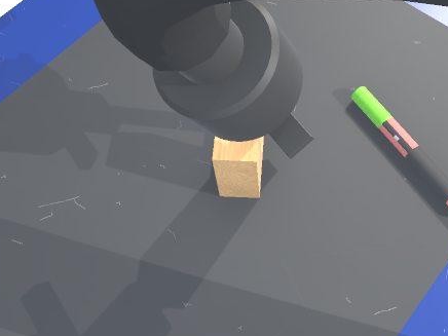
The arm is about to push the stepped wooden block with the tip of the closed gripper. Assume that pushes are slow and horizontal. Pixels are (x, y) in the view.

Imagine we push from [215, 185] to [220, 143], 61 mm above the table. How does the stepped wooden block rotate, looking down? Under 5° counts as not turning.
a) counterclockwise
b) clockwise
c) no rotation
b
